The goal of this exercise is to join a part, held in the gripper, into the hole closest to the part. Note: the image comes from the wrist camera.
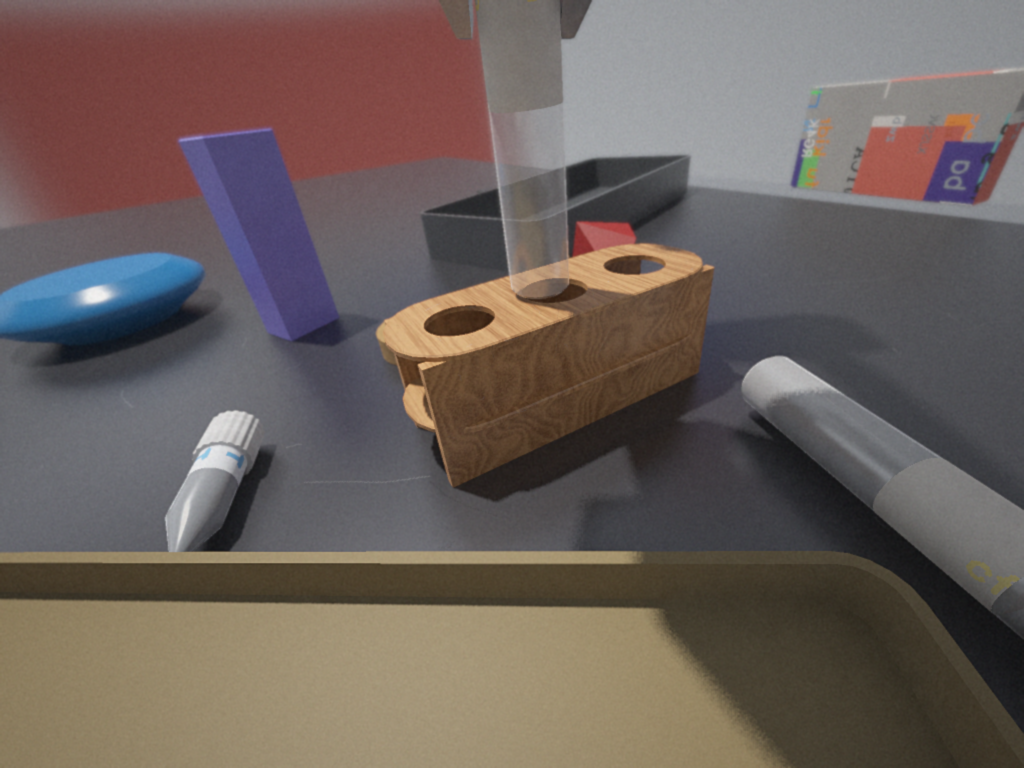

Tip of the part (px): [540, 286]
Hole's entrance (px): [554, 289]
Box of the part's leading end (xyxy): [514, 274, 566, 299]
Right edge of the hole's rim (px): [587, 286]
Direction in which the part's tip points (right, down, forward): [0.11, 0.77, 0.63]
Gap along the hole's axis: 2 mm
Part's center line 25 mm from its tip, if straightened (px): [532, 190]
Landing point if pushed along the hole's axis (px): [540, 292]
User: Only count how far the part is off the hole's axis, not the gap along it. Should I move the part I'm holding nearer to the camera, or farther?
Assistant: I should move it farther.
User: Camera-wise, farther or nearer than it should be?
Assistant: Nearer
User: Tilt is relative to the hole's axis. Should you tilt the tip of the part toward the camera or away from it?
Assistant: toward
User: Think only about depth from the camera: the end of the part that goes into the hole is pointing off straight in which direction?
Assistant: Away from the camera
